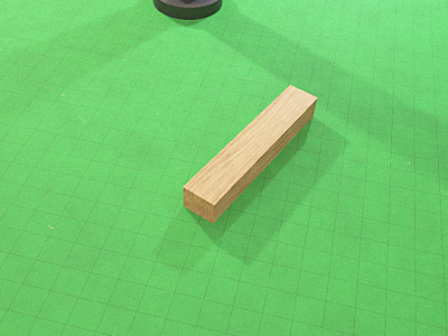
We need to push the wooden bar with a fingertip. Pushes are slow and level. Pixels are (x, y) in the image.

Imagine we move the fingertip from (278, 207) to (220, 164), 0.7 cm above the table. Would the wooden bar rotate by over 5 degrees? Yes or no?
Yes
